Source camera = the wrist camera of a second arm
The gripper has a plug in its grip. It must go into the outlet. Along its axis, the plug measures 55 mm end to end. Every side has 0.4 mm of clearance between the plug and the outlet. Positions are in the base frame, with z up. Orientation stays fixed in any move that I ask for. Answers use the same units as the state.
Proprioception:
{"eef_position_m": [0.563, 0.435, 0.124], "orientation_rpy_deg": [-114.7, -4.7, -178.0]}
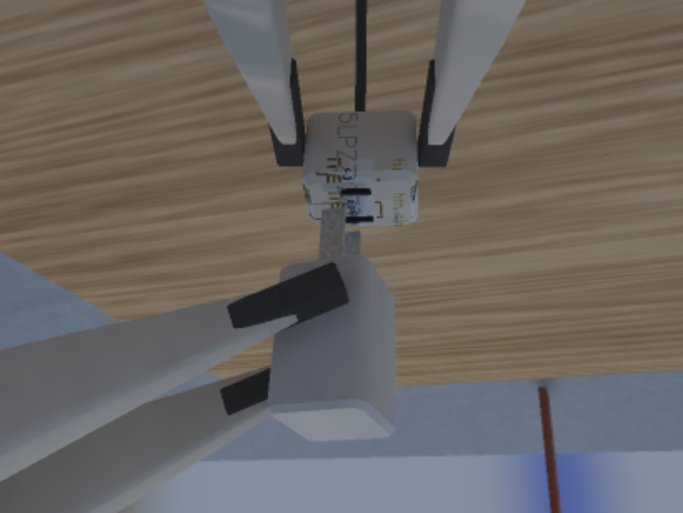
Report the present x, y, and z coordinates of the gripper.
[0.563, 0.435, 0.124]
